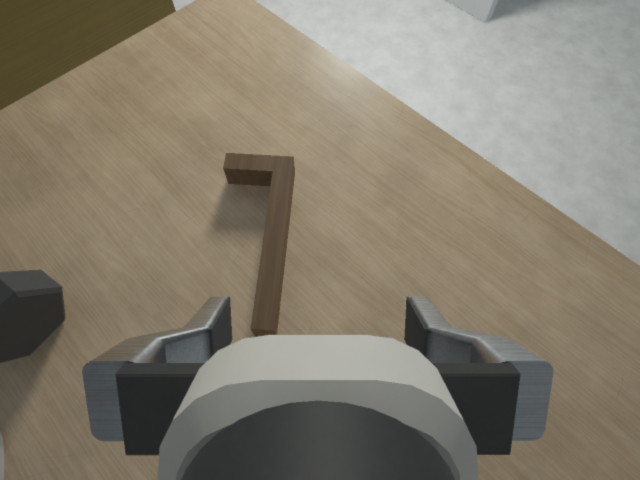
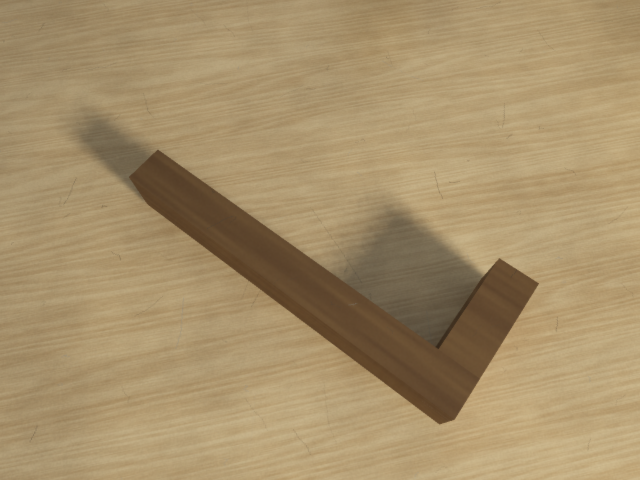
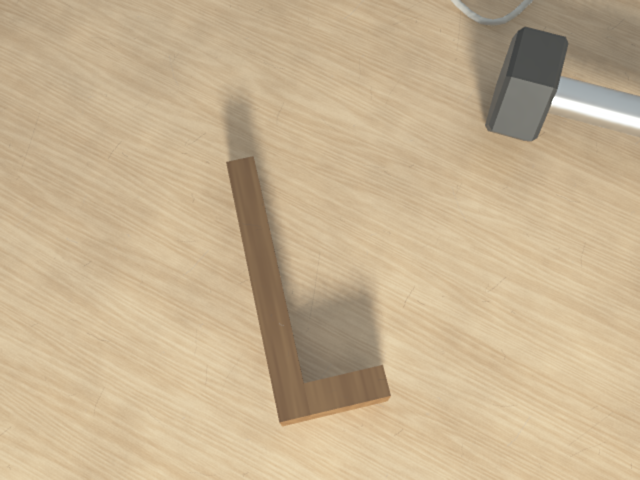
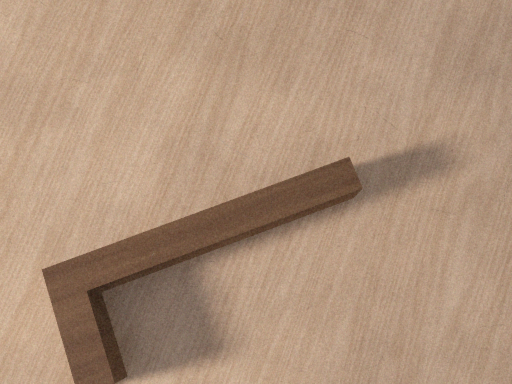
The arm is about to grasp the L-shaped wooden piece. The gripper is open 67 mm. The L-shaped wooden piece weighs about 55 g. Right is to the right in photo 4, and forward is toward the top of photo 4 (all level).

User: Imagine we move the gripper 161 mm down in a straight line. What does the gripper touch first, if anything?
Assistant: Nothing
